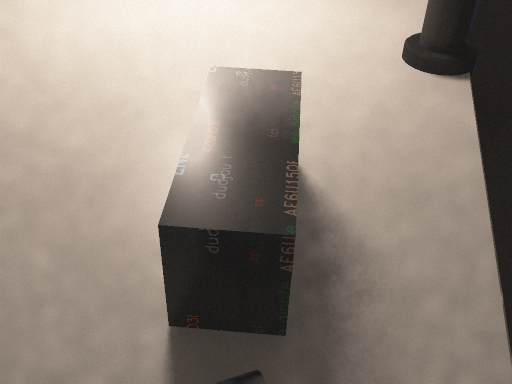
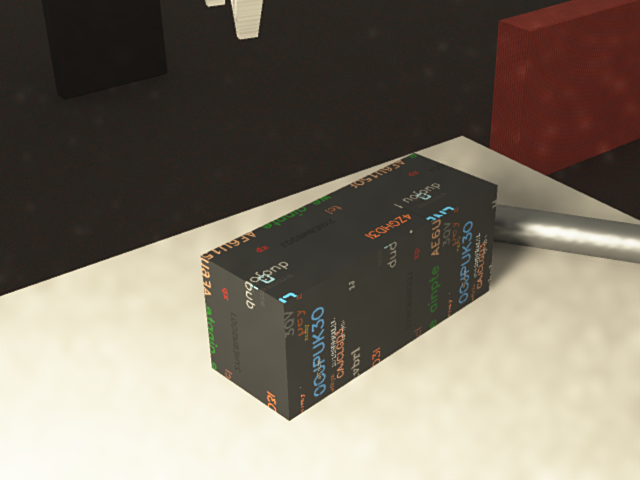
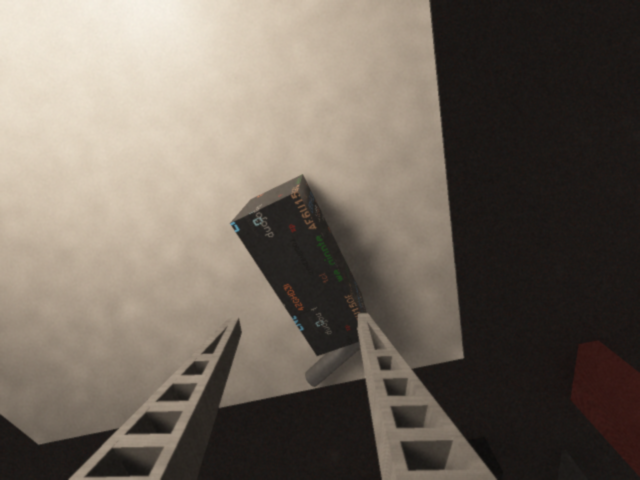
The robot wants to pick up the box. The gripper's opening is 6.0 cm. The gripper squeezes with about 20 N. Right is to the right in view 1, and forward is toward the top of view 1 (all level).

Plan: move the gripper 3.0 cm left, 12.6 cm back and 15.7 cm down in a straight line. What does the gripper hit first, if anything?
The box
